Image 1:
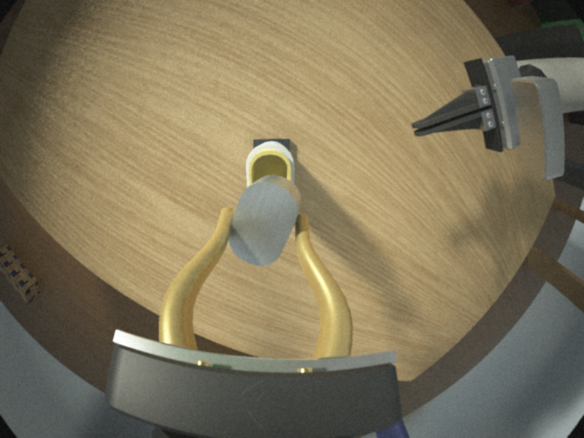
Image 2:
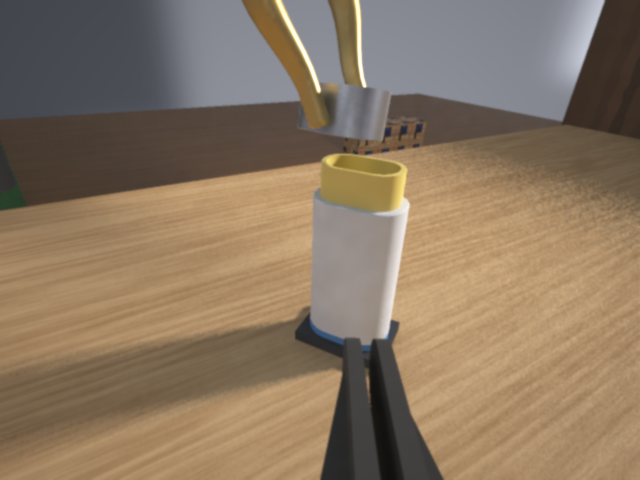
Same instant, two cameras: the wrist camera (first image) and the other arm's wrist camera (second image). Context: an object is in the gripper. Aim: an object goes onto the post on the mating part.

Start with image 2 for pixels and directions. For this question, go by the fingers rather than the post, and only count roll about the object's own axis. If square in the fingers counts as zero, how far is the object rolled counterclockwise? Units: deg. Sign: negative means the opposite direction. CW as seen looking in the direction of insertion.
-15
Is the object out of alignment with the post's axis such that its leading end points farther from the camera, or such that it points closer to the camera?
Closer
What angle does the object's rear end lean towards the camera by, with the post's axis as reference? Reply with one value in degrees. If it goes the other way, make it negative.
-10
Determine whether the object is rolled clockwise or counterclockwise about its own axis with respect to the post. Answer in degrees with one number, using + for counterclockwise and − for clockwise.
-22
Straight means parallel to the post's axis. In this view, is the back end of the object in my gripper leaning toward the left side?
No
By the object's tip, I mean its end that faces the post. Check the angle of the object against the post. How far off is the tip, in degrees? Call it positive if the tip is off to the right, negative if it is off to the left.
-5°
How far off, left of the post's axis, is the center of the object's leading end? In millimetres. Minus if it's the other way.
+14
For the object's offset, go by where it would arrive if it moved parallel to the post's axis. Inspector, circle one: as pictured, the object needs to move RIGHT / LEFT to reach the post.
Right
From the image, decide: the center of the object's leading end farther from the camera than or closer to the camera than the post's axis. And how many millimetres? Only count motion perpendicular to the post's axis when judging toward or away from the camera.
Farther, 6 mm
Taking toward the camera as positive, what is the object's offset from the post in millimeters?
-6 mm
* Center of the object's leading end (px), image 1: [269, 213]
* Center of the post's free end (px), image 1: [270, 184]
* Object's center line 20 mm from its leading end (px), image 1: [261, 225]
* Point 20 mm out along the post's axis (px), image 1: [269, 192]
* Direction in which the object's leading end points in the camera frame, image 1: [0.12, -0.34, 0.93]
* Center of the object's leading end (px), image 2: [338, 133]
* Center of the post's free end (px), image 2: [363, 164]
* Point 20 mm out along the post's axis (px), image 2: [366, 124]
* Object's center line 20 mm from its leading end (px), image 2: [344, 92]
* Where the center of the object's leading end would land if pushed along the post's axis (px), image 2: [337, 159]
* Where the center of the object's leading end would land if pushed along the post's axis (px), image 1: [270, 206]
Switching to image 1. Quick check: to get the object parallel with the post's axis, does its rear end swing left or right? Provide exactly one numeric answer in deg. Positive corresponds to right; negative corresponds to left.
+11
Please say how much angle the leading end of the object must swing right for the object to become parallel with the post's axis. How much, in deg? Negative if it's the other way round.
-11
